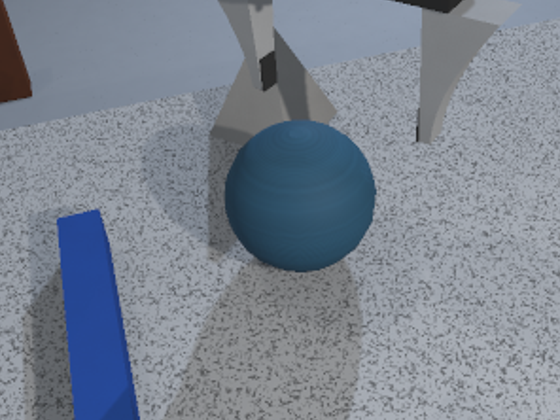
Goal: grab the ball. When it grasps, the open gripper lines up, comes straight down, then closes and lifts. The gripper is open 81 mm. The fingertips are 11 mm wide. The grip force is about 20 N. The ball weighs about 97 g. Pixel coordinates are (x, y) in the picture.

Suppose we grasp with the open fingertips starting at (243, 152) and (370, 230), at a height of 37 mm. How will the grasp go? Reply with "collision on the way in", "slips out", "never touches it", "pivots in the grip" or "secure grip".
secure grip
